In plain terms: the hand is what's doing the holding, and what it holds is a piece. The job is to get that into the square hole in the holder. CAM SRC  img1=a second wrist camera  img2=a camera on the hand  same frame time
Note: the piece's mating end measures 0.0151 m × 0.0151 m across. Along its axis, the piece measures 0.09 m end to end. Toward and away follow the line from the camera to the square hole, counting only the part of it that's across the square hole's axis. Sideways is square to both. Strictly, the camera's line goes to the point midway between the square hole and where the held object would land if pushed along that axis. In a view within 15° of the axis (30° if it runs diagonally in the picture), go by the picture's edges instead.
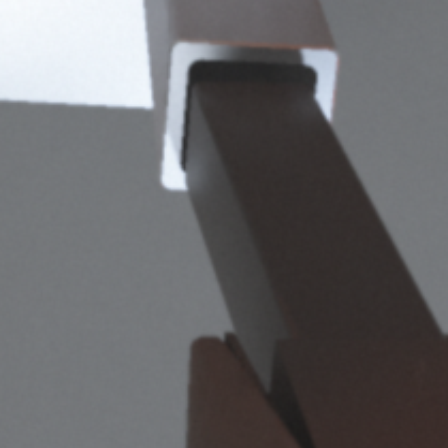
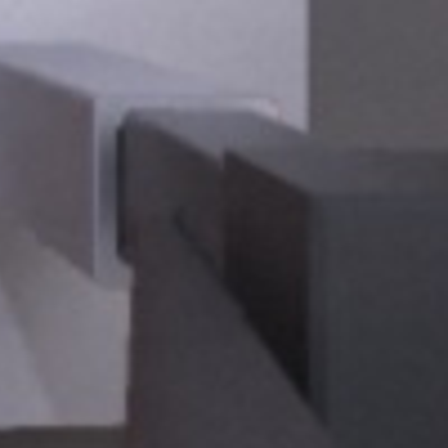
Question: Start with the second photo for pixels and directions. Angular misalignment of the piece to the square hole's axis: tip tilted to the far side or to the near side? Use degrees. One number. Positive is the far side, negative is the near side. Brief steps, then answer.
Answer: Tip at [191, 177]
50 mm back along its center line: [310, 254]
If it were straight, that would be at [368, 258]
The difference has a component of 53.5 px to the near side
At about 11.21 px/mm, that's 53.5 / 11.21 = 4.8 mm
Its back end leans asin(4.8 / 50) = 6° that way, so its tip points to the far side
=> 6
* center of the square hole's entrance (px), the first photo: [247, 120]
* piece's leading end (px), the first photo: [247, 136]
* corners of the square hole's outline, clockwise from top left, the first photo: [188, 58], [319, 65], [306, 182], [178, 174]
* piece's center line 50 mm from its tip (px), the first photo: [342, 356]
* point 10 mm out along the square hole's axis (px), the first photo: [255, 155]
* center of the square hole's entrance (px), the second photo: [188, 192]
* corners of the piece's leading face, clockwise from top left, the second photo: [123, 108], [259, 109], [259, 246], [123, 245]
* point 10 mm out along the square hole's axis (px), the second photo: [217, 206]
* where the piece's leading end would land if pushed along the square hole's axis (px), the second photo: [188, 176]
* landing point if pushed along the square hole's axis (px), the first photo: [246, 133]
